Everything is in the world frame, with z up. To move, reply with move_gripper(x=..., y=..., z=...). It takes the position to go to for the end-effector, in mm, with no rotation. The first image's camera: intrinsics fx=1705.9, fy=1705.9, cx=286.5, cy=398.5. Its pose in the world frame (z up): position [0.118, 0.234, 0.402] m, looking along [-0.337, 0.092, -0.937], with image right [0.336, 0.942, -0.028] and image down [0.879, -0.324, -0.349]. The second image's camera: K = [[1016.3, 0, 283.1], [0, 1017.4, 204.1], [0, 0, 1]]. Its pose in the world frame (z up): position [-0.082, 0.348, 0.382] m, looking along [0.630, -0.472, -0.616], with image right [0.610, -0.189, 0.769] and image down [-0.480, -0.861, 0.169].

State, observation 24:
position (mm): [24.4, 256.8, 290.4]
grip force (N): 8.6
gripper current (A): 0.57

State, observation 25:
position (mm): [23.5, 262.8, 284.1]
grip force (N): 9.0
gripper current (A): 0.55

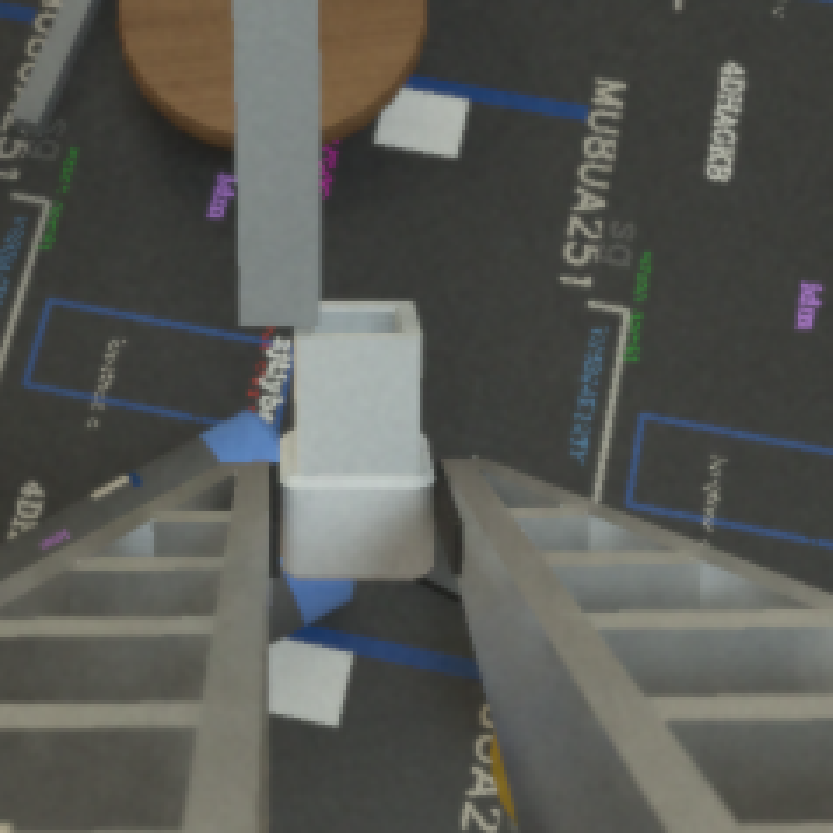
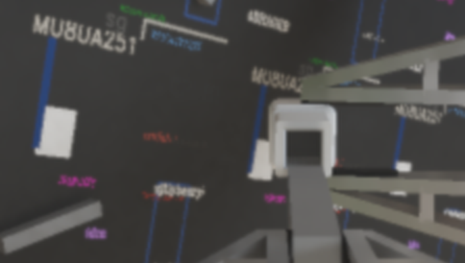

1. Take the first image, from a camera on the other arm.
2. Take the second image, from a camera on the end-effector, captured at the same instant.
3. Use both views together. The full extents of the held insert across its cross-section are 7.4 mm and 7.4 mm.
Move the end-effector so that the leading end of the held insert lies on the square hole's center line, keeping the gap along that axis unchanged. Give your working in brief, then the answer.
Now at [23.5, 262.8, 284.1]
Move by [2.1, 6.8, -0.4]
x: 23.5 + 2.1 = 25.6
y: 262.8 + 6.8 = 269.6
z: 284.1 - 0.4 = 283.7
So: move_gripper(x=25.6, y=269.6, z=283.7)

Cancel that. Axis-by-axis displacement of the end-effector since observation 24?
[-0.9, 6.0, -6.3]

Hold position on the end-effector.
move_gripper(x=23.5, y=262.8, z=284.1)
